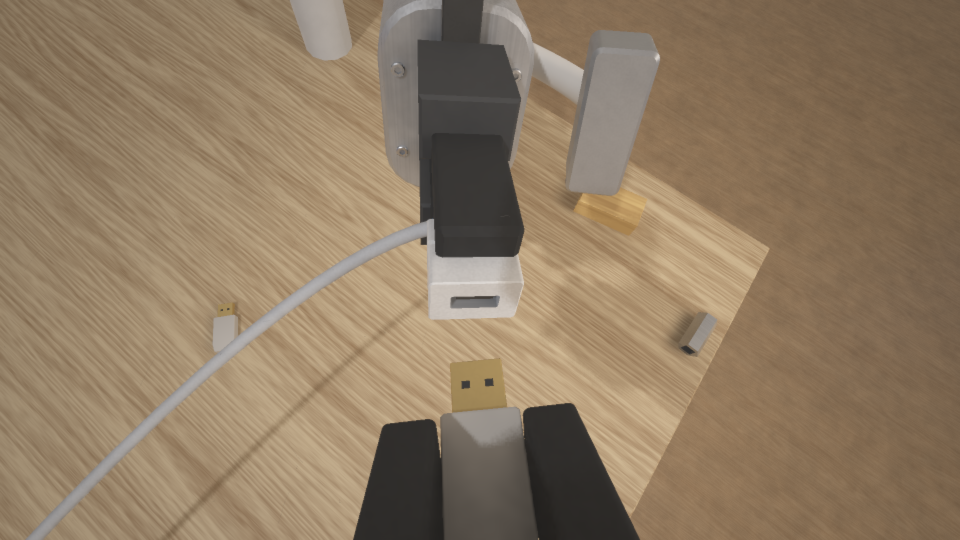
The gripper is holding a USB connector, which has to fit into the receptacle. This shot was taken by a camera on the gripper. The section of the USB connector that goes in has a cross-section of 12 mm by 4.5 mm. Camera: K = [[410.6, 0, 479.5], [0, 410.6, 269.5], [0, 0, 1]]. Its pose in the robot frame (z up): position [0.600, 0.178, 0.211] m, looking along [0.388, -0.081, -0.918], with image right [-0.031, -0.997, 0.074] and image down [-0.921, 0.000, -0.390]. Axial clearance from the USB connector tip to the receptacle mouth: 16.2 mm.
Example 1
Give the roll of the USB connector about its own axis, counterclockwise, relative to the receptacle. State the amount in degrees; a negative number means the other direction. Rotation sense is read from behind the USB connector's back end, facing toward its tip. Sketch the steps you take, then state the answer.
Across its tip, its midline runs from [450, 366] to [500, 361]
Matched to the receptacle, that would run from [450, 365] to [500, 363]
So it's rolled about 8° counterclockwise
=> 8
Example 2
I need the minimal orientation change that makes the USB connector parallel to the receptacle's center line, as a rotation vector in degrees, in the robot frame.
[0, 2, 1]
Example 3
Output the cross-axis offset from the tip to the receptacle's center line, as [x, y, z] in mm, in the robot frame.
[0.8, -1.2, 2.3]
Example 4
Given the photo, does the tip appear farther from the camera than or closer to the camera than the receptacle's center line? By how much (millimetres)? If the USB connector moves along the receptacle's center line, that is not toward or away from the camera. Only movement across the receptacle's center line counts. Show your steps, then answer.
Tip at [475, 364], receptacle at [474, 302]
Gap along the axis ≈ 16.2 mm
Pushed straight in, it lands at [469, 307]
Its miss has a component of 4.9 px farther from the camera
Scale that way ≈ 2.19 px/mm
Offset = 4.9 / 2.19 = 2.2 mm
=> 2.2 mm farther
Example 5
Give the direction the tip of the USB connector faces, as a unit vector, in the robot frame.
[0.97, 0.04, -0.25]
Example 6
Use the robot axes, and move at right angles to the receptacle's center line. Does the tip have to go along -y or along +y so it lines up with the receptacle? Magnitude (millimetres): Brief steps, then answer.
Move right ≈ 1.4 mm, along [0.08, -0.99, 0.09]
Move farther from the camera ≈ -2.3 mm, along [-0.28, -0.11, -0.95]
y: 1.4 × -0.99 + -2.3 × -0.11 = -1.1 mm
=> 1.1 mm -y
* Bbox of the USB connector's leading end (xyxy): [449, 357, 501, 370]
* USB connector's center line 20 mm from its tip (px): [483, 453]
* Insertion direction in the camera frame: [-0.10, -0.77, 0.63]
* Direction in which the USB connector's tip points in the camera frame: [-0.09, -0.79, 0.60]
